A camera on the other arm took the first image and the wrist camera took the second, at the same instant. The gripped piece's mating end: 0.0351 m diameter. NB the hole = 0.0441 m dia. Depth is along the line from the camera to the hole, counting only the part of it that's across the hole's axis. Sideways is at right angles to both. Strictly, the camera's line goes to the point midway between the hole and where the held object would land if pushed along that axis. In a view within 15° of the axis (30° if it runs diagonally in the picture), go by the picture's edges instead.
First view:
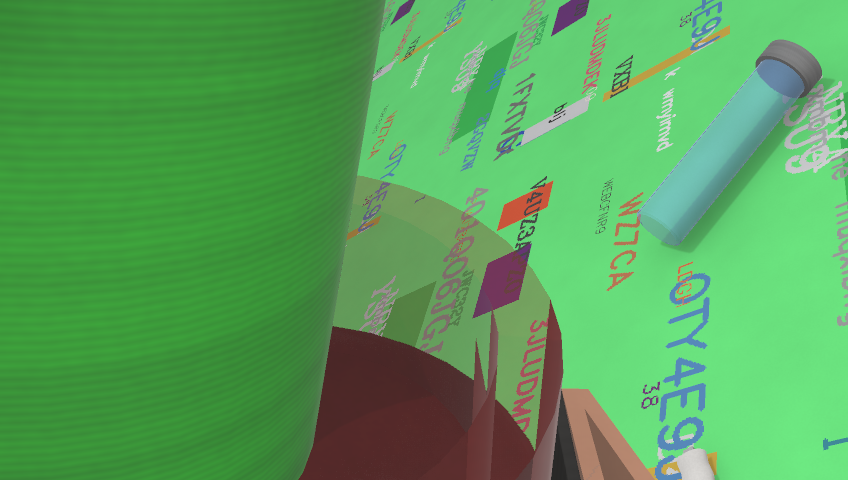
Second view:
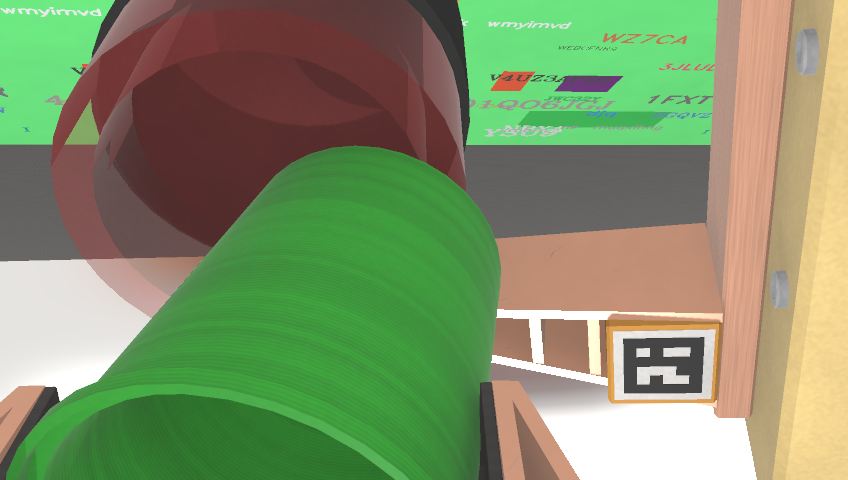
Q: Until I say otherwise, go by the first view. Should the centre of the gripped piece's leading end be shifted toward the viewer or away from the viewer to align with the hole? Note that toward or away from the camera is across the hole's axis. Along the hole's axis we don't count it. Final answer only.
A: Away

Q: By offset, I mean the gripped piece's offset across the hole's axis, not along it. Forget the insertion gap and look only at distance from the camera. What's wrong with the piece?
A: Too close to the camera.

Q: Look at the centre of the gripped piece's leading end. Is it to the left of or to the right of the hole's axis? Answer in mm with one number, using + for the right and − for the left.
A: -13.6

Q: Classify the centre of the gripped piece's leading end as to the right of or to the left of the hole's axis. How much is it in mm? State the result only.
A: 13.6 mm left

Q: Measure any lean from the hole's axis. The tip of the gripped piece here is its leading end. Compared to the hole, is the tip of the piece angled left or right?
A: Left.

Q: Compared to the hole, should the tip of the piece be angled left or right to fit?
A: Right.

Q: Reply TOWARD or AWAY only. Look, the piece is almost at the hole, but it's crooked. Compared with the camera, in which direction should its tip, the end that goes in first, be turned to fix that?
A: AWAY
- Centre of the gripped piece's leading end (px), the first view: (62, 414)
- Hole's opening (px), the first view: (235, 332)
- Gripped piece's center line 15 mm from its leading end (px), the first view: (55, 218)
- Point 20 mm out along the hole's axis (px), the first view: (204, 119)
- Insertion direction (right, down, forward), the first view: [0.00, 0.82, 0.57]
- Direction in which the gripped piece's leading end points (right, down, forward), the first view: [-0.13, 0.90, 0.41]
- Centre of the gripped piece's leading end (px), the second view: (371, 264)
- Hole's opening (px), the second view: (261, 203)
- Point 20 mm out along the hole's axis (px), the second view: (238, 300)
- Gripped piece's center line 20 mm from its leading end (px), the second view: (332, 354)
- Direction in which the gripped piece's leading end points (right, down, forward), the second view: [0.18, -0.50, 0.85]
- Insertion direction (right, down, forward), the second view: [-0.01, -0.60, 0.80]
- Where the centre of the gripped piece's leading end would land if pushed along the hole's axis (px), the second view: (372, 247)
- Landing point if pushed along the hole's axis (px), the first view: (74, 453)
